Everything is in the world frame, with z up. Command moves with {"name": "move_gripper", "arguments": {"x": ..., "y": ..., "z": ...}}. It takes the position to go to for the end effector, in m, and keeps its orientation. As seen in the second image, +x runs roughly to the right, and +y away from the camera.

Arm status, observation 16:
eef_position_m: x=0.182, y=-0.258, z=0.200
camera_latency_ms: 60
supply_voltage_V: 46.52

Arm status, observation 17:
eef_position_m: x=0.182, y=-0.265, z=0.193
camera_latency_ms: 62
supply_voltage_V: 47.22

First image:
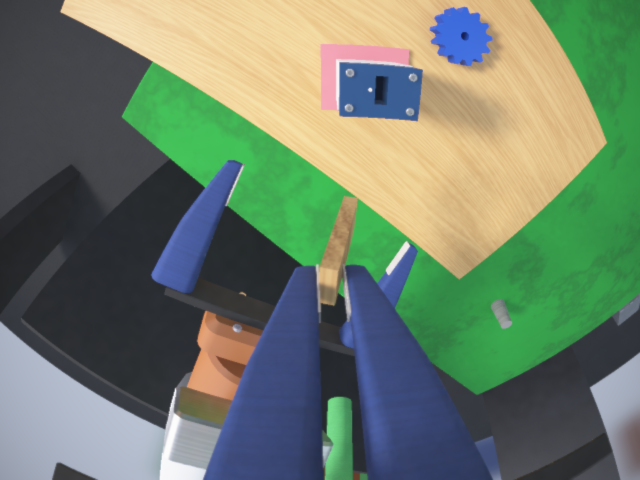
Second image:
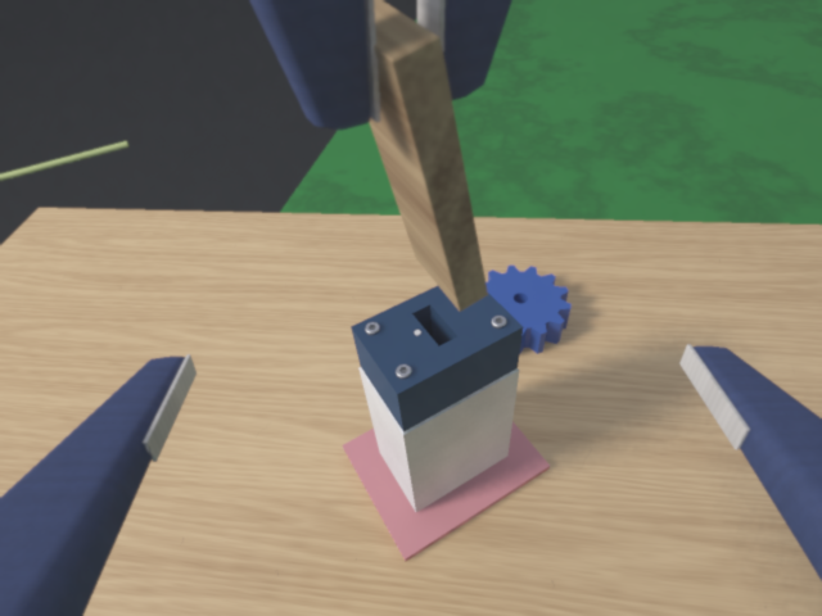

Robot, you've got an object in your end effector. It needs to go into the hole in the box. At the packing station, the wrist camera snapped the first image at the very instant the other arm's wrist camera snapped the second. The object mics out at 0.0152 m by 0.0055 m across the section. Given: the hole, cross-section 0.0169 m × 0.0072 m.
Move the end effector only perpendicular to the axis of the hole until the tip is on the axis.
{"name": "move_gripper", "arguments": {"x": 0.183, "y": -0.218, "z": 0.193}}
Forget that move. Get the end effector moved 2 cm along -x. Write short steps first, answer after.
Now at x=0.182, y=-0.265, z=0.193
Move by x=-0.020, y=0.000, z=0.000
x: 0.182 - 0.020 = 0.162
y: -0.265 + 0.000 = -0.265
z: 0.193 + 0.000 = 0.193
So: {"name": "move_gripper", "arguments": {"x": 0.162, "y": -0.265, "z": 0.193}}
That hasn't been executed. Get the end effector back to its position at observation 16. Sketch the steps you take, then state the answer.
Now at x=0.182, y=-0.265, z=0.193
Move by x=0.000, y=0.007, z=0.007
x: 0.182 + 0.000 = 0.182
y: -0.265 + 0.007 = -0.258
z: 0.193 + 0.007 = 0.200
So: {"name": "move_gripper", "arguments": {"x": 0.182, "y": -0.258, "z": 0.200}}
